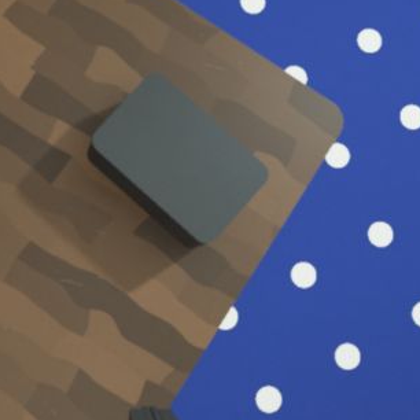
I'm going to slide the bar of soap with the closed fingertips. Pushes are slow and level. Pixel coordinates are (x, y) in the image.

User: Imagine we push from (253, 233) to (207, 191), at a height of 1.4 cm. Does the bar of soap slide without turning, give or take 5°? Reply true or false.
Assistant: true
